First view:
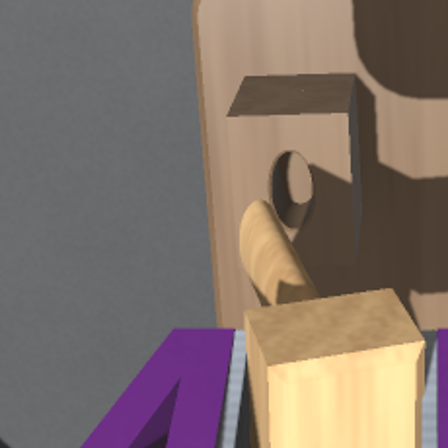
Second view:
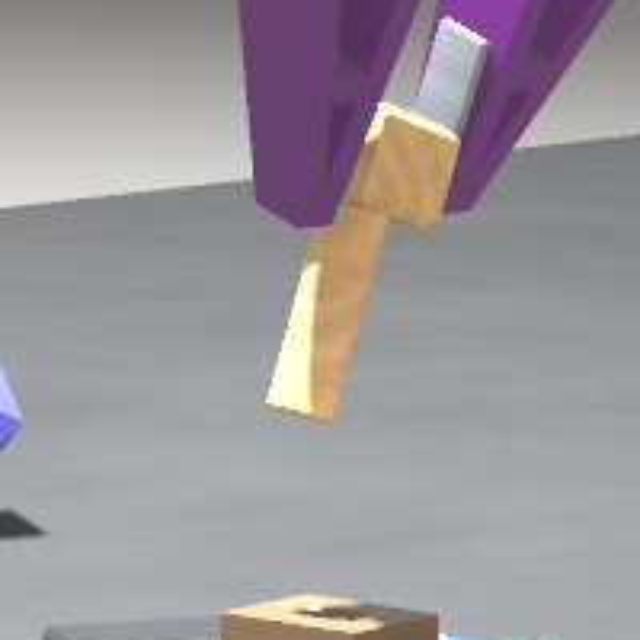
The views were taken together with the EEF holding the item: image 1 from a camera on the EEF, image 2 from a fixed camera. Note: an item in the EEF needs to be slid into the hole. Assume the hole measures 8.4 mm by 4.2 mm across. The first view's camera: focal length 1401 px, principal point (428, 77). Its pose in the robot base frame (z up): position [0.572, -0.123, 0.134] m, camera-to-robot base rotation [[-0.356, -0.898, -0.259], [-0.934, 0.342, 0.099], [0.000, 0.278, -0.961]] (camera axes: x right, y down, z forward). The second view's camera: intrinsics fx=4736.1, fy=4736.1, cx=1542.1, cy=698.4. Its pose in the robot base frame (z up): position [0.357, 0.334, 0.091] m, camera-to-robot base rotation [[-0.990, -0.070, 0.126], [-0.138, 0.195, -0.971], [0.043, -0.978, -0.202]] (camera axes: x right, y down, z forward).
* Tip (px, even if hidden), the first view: (259, 238)
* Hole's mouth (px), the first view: (291, 191)
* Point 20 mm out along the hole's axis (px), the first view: (270, 273)
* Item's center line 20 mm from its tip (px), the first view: (315, 354)
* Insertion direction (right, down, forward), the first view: [0.00, -0.28, 0.96]
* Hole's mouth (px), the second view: (330, 613)
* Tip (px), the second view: (298, 415)
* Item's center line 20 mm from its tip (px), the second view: (354, 213)
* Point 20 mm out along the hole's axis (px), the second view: (328, 406)
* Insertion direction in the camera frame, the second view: [-0.04, 0.98, 0.20]
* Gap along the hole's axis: 18.9 mm
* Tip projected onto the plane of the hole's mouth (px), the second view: (300, 611)
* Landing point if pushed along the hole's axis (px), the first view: (280, 165)
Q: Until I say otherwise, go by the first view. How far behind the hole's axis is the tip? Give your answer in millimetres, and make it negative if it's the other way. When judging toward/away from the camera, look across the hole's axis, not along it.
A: -2.4
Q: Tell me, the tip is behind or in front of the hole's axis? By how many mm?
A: 2.4 mm in front
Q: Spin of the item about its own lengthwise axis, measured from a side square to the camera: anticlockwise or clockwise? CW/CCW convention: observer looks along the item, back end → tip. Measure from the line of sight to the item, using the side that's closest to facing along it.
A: Clockwise
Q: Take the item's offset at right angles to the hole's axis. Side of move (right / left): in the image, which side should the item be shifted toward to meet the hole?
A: Right
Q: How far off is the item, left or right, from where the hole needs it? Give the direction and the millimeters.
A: 1.8 mm left
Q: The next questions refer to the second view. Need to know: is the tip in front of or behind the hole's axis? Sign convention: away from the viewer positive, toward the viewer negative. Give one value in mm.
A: 1.2
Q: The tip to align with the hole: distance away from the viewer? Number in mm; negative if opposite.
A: -1.2
